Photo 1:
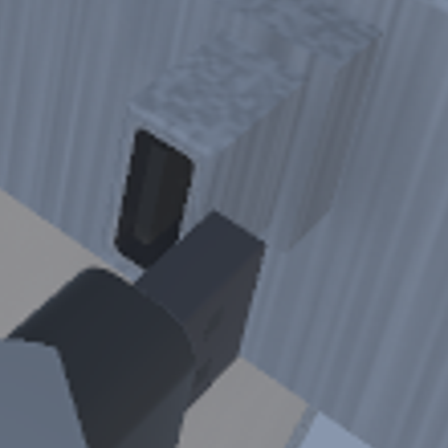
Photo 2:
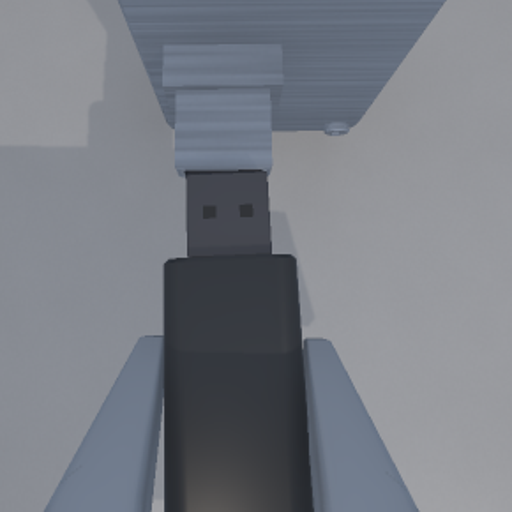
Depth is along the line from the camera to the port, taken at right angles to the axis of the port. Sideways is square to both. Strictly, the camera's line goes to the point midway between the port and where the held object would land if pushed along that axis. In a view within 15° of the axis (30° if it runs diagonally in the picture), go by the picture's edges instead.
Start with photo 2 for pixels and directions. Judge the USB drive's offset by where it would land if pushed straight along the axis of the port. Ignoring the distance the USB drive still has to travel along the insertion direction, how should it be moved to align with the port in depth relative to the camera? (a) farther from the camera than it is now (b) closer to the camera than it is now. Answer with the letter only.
a

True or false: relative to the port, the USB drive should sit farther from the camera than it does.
True

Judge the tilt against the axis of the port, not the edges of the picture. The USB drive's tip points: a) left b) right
a

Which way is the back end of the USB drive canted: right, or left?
It's canted right.
